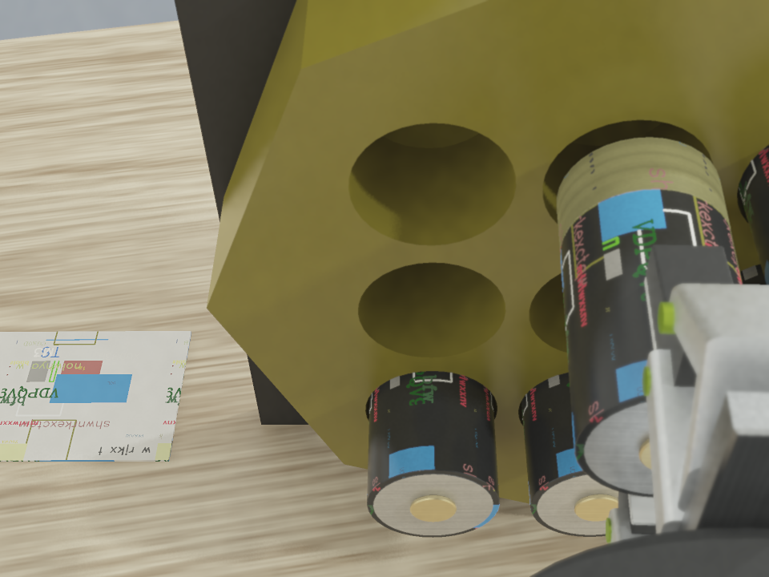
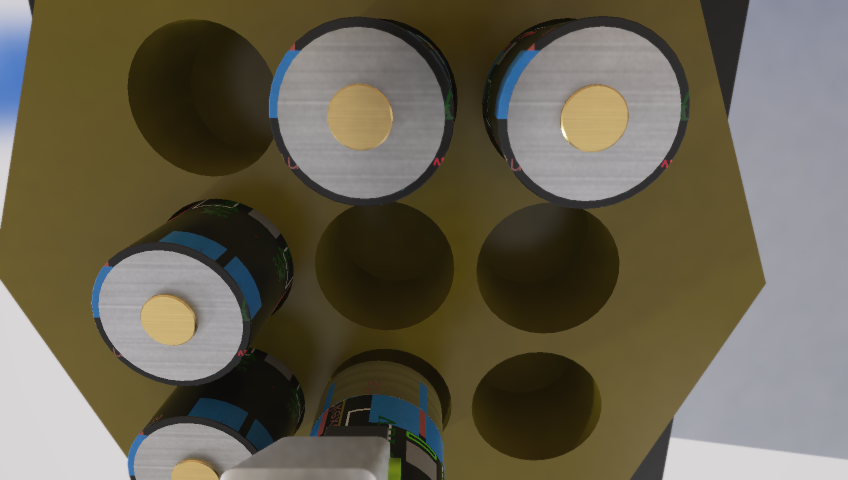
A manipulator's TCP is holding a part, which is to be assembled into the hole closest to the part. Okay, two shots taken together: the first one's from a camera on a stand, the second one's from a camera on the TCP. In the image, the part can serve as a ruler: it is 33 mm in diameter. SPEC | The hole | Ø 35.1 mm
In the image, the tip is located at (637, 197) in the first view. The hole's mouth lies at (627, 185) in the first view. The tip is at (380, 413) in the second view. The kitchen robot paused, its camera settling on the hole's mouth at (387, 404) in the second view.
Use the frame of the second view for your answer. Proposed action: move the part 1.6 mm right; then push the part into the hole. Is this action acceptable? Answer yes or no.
No. Tilt the part's tail end 2° left, pivoting on its tip. Then make that move, and slide it straight in.
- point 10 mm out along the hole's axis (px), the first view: (633, 219)
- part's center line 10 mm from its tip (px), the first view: (642, 232)
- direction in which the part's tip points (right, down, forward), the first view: [0.05, -0.75, 0.66]
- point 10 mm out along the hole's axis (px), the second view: (383, 428)
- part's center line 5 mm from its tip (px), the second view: (378, 425)
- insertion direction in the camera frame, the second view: [0.04, -0.33, 0.94]
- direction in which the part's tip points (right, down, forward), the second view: [0.00, -0.33, 0.94]
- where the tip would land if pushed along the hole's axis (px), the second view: (382, 404)
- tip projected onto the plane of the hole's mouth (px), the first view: (635, 184)
